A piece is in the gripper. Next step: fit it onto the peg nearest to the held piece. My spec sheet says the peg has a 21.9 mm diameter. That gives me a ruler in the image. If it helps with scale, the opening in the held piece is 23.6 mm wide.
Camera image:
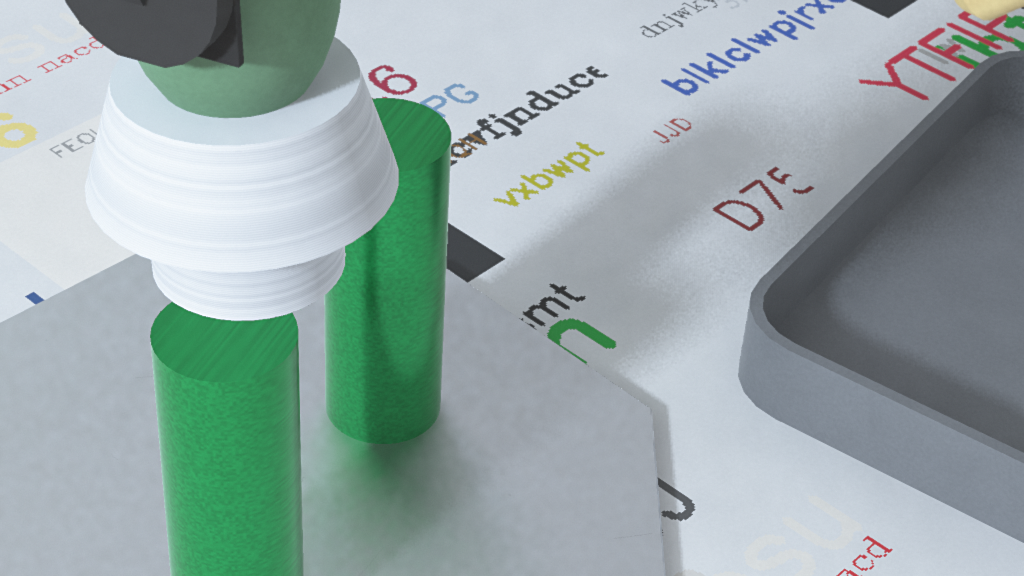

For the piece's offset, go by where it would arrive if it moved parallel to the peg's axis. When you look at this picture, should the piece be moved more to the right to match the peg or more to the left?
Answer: left
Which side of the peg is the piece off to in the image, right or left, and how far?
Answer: Right, 4.0 mm
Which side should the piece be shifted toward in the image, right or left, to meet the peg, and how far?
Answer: Left, 4.0 mm
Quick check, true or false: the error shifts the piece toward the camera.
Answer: True
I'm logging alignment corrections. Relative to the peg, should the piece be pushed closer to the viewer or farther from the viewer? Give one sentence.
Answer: It should be pushed farther from the viewer.
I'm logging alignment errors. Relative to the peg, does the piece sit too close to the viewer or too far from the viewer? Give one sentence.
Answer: It sits too close to the viewer.
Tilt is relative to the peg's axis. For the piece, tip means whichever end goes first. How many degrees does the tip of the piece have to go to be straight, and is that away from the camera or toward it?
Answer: 2°, away from the camera
